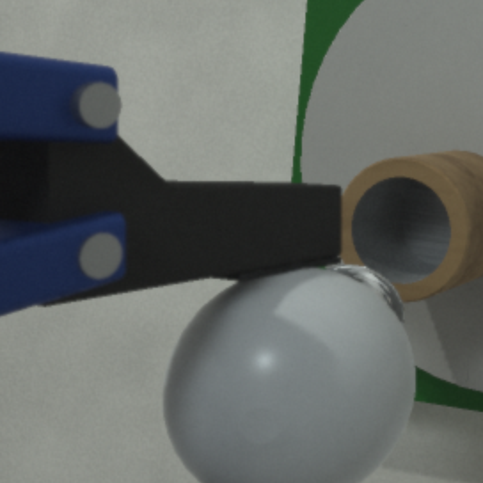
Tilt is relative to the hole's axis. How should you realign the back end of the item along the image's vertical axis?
Tilt it up
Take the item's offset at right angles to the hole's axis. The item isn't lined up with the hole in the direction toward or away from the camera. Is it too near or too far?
Too far
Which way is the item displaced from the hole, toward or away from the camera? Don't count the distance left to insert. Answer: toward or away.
away
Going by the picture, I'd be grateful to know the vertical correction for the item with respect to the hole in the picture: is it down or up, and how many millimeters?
Up, 10.7 mm
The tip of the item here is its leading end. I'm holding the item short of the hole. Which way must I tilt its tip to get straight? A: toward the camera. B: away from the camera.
A
